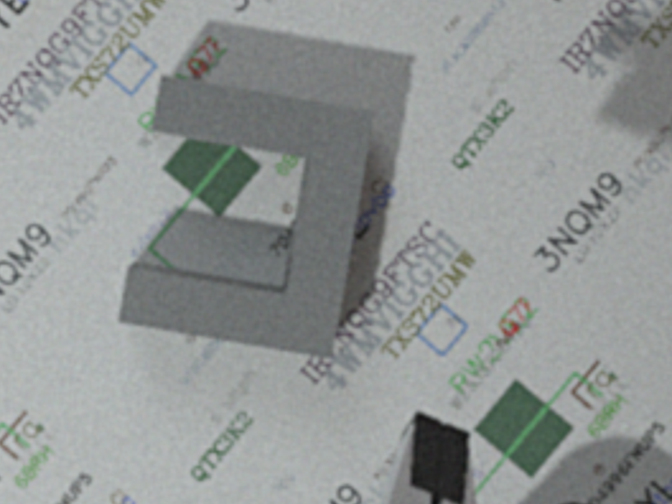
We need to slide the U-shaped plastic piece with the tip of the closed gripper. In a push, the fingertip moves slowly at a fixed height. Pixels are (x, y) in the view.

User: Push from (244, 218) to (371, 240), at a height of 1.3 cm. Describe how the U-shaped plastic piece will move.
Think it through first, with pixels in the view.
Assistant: In the view, it goes mostly right.
The center of mass is at (264, 218).
The push's line passes through the center of mass.
Pushing right, through the center of mass, slides it with almost no turn.
Answer: It slides along with almost no turn.
